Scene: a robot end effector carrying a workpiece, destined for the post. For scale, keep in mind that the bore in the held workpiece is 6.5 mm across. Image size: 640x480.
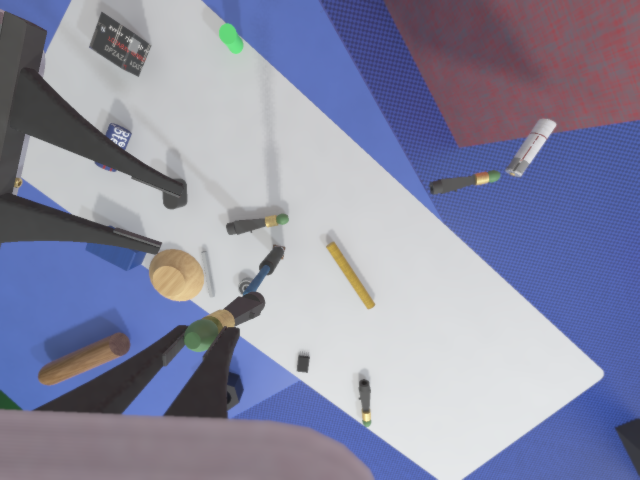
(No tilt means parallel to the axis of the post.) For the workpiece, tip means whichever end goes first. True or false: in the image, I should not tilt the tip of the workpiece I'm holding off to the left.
False

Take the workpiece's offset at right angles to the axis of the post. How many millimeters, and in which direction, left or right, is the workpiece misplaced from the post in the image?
7 mm, right

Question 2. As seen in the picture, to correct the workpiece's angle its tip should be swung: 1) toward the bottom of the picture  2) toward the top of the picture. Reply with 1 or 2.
2
